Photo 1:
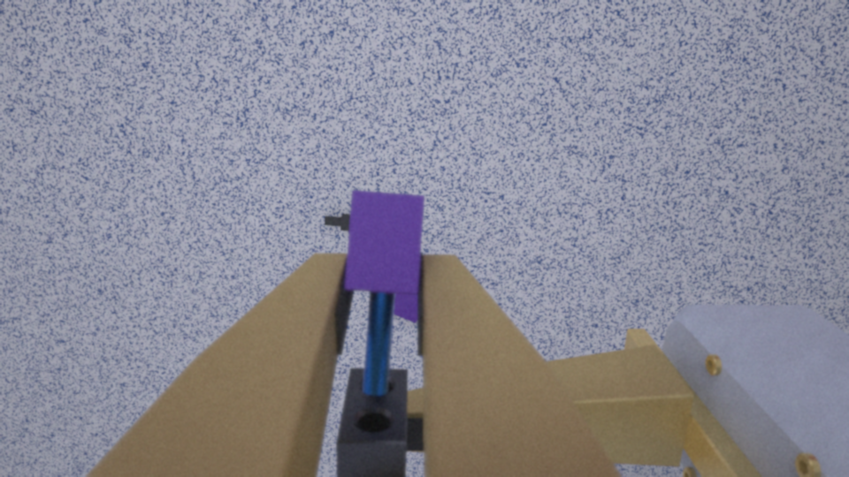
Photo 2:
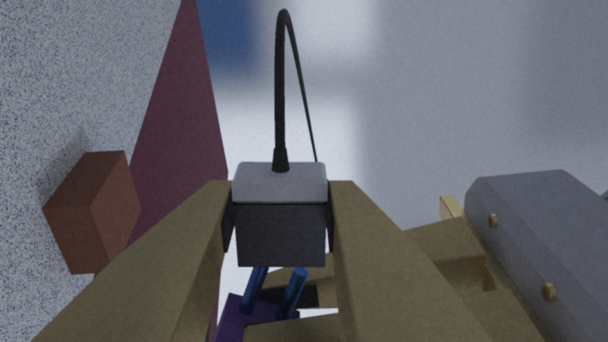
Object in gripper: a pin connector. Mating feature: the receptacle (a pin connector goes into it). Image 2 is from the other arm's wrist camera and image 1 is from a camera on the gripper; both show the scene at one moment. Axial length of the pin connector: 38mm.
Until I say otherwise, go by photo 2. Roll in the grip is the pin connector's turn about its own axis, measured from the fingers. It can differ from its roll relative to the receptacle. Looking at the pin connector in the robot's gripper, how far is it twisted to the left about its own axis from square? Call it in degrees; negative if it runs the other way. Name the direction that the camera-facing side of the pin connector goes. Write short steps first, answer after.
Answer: Across its tip, its midline runs from [256, 258] to [308, 273]
Square in the fingers, that would run from [256, 259] to [308, 272]
So it's rolled about 1° to the left
=> 1
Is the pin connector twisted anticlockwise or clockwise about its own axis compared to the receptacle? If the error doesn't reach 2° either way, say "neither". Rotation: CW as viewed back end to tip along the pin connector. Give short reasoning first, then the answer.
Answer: Across its tip, its midline runs from [256, 258] to [308, 273]
Matched to the receptacle, that would run from [256, 258] to [308, 273]
So it's rolled about 0°
=> neither
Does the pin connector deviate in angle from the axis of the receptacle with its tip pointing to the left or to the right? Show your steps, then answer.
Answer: Tip at [282, 266]
20 mm back along its center line: [263, 315]
If it were straight, that would be at [283, 315]
The difference has a component of 20.2 px to the left
At about 3.1 px/mm, that's 20.2 / 3.1 = 6.5 mm
Its back end leans asin(6.5 / 20) = 19° that way, so its tip points to the right
=> right
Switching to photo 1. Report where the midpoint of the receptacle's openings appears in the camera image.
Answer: [375, 401]
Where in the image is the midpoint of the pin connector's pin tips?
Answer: [376, 383]
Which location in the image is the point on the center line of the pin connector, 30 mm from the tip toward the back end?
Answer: [387, 234]
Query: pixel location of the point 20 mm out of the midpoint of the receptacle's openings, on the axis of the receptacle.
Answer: [376, 312]
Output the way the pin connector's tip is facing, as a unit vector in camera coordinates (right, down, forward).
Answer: [-0.07, 1.00, 0.01]
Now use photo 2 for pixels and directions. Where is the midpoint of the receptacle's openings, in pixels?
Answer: [282, 254]
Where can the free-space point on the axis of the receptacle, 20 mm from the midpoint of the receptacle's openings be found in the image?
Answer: [283, 305]
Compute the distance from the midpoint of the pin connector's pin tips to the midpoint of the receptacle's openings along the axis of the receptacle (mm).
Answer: 4.2 mm
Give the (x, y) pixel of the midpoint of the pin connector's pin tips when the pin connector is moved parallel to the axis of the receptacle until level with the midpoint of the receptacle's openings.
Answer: [282, 254]
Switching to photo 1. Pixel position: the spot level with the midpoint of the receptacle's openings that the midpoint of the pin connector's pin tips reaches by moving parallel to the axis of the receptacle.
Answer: [376, 401]
